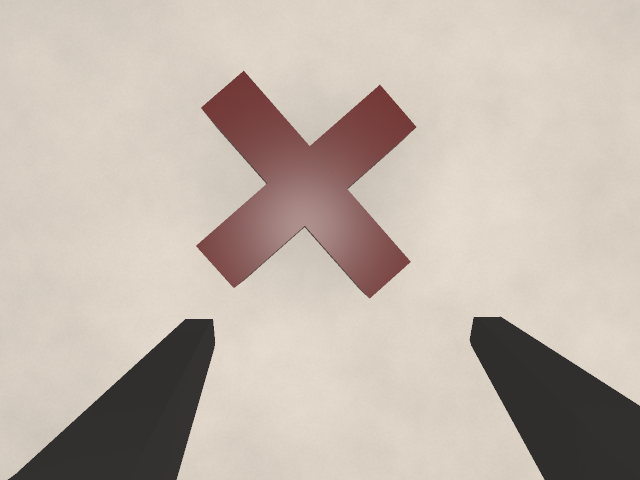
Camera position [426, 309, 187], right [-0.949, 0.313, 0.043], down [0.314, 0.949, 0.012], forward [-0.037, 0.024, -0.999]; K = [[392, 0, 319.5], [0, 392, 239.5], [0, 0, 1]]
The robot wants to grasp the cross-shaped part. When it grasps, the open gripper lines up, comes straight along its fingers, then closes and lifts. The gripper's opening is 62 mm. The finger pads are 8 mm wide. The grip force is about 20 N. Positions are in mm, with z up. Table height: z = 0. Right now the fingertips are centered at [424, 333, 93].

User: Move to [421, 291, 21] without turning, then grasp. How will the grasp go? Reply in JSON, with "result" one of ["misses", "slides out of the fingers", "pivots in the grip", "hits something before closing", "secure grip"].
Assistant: {"result": "secure grip"}

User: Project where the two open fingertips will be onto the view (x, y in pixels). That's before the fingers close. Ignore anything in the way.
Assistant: [228, 191] and [375, 192]

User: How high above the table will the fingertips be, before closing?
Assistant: 21 mm

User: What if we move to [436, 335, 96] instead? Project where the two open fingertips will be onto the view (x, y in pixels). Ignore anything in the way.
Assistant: [163, 355] and [430, 352]
